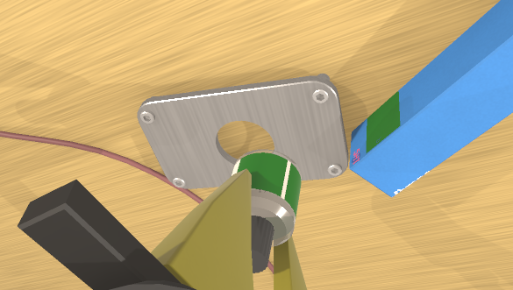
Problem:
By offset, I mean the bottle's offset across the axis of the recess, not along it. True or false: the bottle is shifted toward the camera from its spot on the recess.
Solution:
True

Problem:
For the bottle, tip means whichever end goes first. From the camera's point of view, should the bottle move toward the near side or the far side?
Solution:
Toward the far side.

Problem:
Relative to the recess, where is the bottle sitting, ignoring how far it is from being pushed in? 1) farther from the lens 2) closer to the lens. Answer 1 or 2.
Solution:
2

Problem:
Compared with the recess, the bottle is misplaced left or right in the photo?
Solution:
Right

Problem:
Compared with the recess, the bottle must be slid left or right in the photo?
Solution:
Left

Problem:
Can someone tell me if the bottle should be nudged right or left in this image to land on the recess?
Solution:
It should be nudged left.
